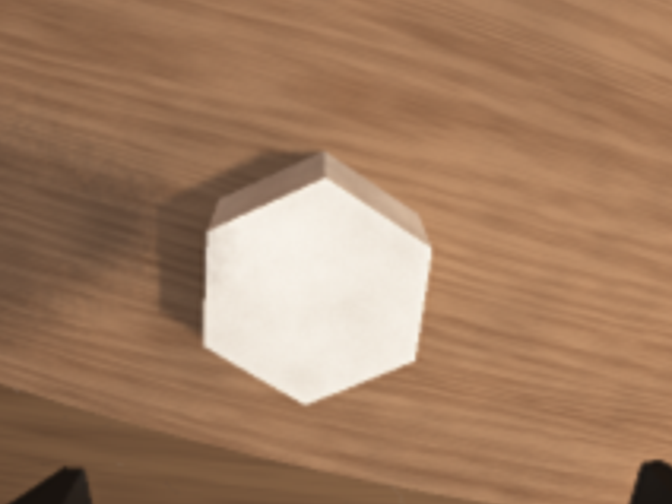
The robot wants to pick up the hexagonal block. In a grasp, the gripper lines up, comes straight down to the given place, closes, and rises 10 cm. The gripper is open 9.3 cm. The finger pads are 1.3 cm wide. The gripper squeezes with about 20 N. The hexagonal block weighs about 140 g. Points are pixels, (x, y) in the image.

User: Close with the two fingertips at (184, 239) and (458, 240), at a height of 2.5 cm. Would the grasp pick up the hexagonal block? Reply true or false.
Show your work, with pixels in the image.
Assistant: Way in: clear.
The fingers overlap it by 0.9 cm from their tips.
Width at the pads: 7.3 cm
Once gripped, the pads press on it head-on.
Weight: about 140 g
Center of mass: (314, 278), 1.8 cm horizontally from the middle of where it's gripped
The pads can hold that.
Answer: true
